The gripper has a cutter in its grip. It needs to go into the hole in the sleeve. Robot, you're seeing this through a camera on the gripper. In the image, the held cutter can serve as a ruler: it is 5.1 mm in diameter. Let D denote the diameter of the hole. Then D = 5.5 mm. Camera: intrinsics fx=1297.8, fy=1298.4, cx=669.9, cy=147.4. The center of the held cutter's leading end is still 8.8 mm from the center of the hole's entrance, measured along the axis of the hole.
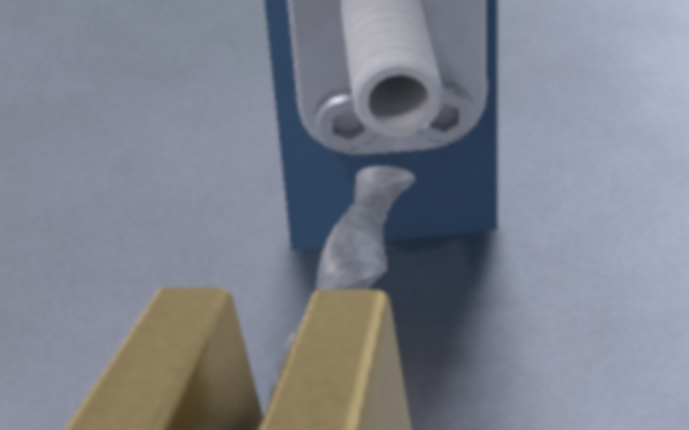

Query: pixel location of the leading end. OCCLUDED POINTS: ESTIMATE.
(385, 177)
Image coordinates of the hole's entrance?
(398, 101)
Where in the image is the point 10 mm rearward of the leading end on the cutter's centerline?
(358, 249)
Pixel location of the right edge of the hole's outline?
(429, 96)
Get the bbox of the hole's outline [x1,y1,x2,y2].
[368, 74, 429, 127]
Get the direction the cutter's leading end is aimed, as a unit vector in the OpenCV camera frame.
[0.03, -0.55, 0.83]
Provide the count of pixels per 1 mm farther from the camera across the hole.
9.5
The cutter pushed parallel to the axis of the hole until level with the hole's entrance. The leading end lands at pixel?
(377, 124)
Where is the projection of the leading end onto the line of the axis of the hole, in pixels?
(408, 152)
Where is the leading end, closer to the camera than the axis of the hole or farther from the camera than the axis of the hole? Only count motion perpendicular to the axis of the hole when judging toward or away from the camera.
Farther
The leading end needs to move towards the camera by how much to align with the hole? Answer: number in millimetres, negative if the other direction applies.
+2
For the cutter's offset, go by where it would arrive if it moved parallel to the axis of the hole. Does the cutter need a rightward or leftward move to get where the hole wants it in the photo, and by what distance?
Rightward, 2 mm
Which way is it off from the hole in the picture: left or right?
Left
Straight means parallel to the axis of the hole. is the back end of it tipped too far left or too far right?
left
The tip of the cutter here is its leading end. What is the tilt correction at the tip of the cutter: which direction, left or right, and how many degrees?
Left, 17°
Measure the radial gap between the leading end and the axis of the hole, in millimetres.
3 mm
